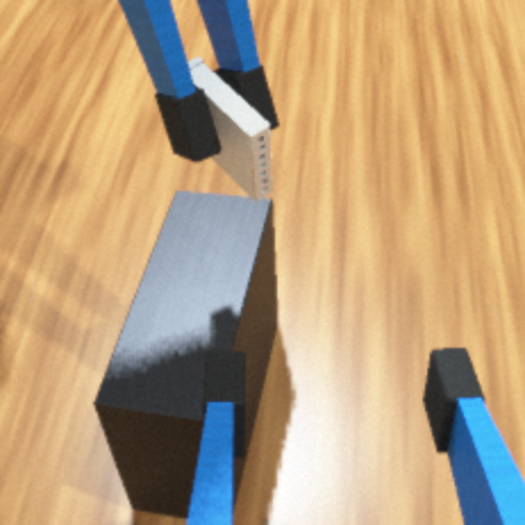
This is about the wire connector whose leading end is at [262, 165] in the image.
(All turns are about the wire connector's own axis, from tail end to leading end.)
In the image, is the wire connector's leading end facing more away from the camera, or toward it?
Toward

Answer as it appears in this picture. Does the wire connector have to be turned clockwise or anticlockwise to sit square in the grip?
Clockwise

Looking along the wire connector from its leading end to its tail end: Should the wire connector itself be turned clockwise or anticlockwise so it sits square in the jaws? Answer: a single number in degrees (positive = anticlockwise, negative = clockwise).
-5

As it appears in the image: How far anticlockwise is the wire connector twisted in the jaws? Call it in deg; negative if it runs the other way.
5
